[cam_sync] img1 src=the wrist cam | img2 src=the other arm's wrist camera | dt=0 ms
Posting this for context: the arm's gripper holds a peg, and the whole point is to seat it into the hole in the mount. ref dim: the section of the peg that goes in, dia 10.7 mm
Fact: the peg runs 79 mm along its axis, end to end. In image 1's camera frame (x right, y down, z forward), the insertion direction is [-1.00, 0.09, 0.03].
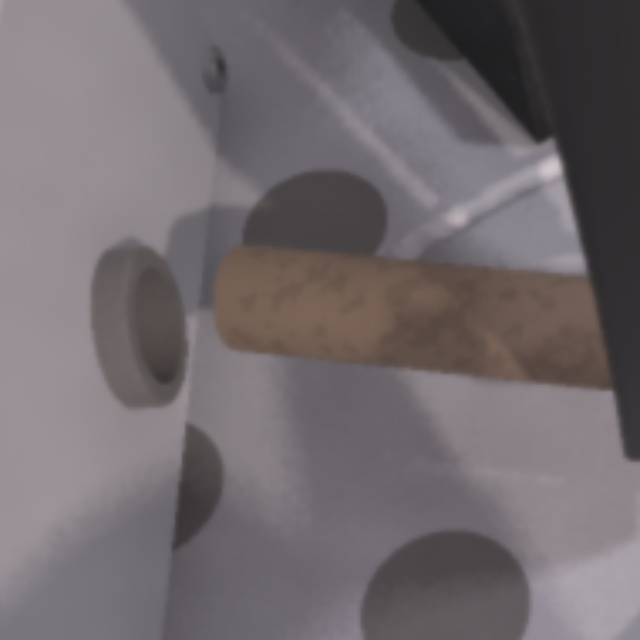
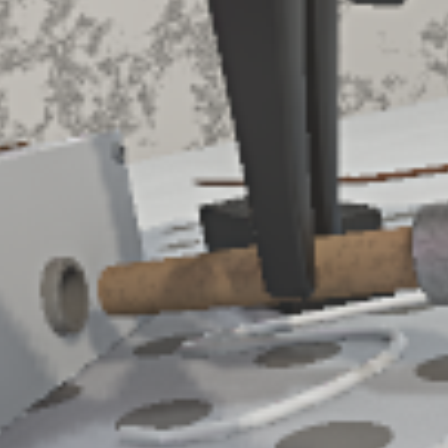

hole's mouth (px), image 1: (158, 325)
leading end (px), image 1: (240, 297)
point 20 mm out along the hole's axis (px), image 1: (359, 306)
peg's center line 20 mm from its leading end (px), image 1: (429, 316)
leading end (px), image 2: (114, 291)
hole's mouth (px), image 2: (73, 295)
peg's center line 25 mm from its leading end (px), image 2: (217, 279)
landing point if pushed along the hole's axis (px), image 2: (80, 295)
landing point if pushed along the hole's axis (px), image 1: (165, 304)
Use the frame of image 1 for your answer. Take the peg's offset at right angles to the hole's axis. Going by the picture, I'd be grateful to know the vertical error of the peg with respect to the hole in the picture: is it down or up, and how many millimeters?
Up, 2.0 mm
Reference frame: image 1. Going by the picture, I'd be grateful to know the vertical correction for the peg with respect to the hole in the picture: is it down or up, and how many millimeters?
Down, 2.0 mm
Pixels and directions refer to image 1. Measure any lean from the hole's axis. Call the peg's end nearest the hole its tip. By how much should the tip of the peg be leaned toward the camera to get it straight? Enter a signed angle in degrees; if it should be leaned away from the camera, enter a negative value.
10.5°
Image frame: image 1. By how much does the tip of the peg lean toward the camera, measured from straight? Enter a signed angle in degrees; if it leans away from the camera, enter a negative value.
-10.5°
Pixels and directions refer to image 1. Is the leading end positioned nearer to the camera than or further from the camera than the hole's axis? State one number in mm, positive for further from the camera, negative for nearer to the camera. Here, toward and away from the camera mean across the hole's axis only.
2.5
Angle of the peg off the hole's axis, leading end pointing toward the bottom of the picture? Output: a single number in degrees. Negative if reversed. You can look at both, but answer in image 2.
-0.2
